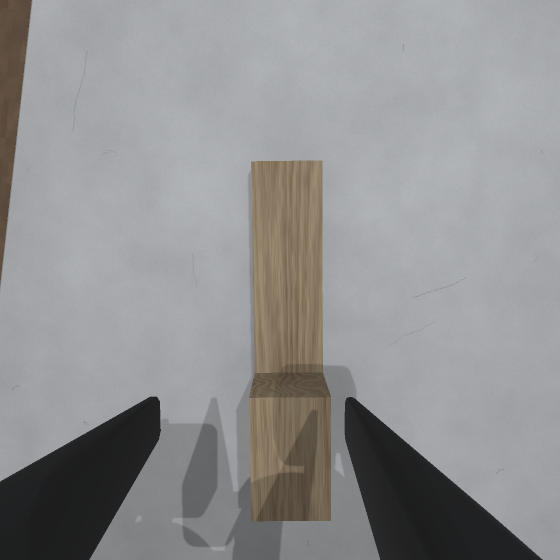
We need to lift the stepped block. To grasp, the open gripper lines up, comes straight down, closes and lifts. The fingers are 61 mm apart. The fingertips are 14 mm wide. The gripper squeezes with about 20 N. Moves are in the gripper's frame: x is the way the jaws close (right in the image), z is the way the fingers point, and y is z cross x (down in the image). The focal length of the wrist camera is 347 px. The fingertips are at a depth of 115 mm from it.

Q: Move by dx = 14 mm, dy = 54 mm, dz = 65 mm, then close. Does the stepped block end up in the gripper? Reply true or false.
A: true

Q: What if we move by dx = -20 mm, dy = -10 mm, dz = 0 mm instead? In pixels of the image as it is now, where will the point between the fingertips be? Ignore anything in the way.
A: [190, 386]

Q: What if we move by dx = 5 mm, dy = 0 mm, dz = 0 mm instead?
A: [268, 416]
